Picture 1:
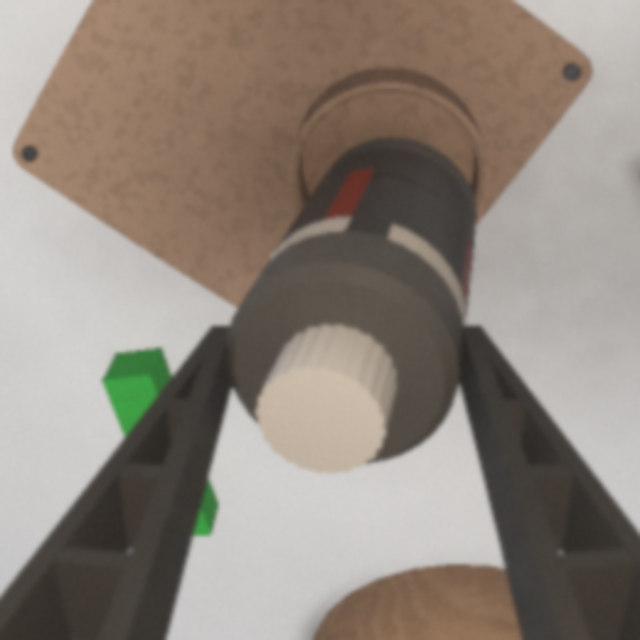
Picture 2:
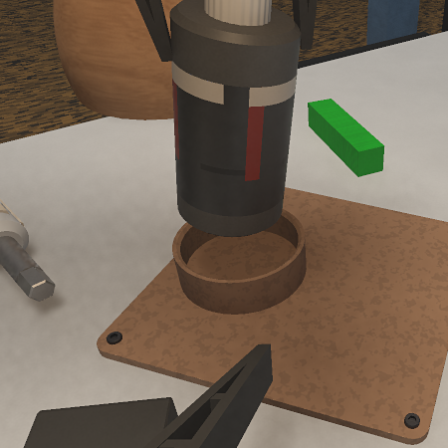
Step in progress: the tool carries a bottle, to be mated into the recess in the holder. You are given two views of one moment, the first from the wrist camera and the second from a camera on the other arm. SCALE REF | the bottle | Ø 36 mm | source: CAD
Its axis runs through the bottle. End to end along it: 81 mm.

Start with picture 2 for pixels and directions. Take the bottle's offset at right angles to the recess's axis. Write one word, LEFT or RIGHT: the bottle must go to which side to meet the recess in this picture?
RIGHT
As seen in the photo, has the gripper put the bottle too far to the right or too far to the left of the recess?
It has put it too far to the left.
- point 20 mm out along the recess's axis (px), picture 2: (233, 194)
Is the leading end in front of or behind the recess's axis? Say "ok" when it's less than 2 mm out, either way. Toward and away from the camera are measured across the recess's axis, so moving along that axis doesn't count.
behind
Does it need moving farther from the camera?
No.
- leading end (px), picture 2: (231, 209)
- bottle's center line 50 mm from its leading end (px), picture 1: (358, 318)
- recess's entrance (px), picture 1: (388, 181)
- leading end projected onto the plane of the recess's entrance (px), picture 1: (395, 193)
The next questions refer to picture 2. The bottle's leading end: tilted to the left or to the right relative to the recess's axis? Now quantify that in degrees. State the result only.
left, 8.2 degrees
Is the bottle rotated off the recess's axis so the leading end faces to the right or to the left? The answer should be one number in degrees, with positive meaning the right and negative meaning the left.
-8.2
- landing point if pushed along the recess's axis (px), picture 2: (235, 234)
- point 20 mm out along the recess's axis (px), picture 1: (389, 215)
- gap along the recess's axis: 12 mm
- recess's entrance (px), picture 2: (240, 238)
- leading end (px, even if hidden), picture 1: (396, 212)
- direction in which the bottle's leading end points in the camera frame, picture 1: [0.21, -0.28, 0.94]
